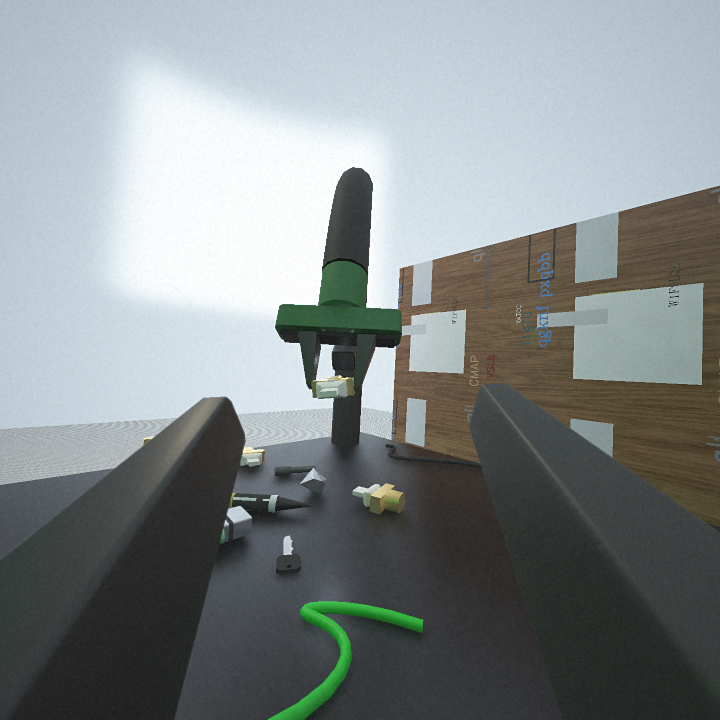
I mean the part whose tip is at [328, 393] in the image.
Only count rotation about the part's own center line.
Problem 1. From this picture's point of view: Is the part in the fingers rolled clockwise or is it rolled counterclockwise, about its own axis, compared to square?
Counterclockwise
